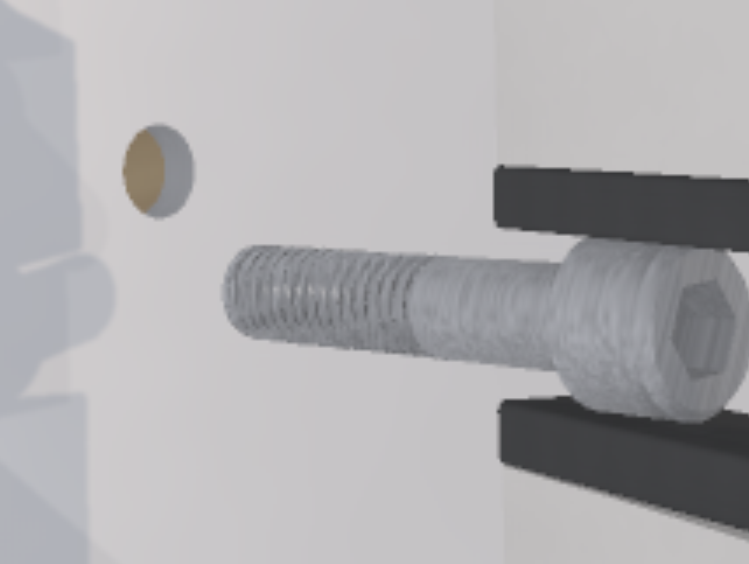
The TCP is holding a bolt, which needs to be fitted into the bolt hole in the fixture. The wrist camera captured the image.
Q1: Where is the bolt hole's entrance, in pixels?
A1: (159, 171)

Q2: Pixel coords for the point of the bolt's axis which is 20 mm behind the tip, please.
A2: (684, 327)

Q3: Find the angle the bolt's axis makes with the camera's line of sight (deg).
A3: 44°

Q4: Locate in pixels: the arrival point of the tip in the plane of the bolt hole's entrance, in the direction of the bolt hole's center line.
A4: (124, 279)

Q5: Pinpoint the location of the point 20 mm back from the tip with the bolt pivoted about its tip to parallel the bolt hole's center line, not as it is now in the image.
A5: (685, 329)

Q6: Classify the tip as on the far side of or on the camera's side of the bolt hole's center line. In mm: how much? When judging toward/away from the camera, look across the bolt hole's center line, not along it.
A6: Camera's side, 1.8 mm

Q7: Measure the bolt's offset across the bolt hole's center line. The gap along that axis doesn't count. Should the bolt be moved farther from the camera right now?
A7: Yes

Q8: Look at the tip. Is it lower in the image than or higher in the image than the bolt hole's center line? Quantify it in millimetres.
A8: Lower, 5.0 mm

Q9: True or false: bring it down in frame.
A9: False

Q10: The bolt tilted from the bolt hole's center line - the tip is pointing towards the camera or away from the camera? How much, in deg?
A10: 0°
